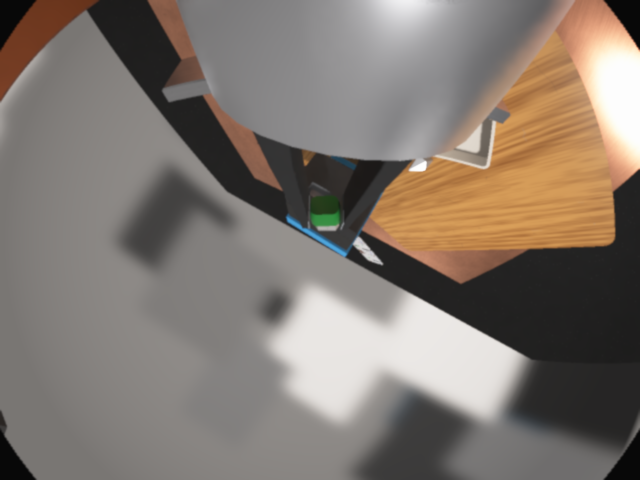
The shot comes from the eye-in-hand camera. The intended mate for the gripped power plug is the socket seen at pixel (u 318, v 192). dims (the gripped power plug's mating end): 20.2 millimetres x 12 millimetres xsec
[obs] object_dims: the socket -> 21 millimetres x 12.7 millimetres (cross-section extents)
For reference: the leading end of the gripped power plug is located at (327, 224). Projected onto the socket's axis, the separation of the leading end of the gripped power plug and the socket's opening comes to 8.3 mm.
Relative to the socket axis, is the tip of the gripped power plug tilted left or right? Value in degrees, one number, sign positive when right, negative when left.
8

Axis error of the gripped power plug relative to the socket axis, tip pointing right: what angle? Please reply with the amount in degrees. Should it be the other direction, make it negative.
8

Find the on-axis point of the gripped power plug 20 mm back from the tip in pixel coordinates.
(325, 213)

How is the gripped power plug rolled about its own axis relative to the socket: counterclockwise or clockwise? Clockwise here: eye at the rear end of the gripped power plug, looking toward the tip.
counterclockwise

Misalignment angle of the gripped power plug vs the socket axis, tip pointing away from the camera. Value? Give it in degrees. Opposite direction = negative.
-6

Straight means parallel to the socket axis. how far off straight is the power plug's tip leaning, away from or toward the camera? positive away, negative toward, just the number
-6°

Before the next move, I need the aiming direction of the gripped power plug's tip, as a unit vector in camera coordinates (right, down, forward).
[0.09, 0.36, 0.93]

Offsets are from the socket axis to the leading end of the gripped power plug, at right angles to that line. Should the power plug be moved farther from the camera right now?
Yes

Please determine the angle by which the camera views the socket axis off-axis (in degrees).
26

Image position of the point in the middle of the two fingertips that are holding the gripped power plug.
(325, 215)

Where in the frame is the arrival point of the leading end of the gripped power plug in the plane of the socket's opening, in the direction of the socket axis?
(326, 227)

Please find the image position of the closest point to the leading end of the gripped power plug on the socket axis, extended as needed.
(318, 188)
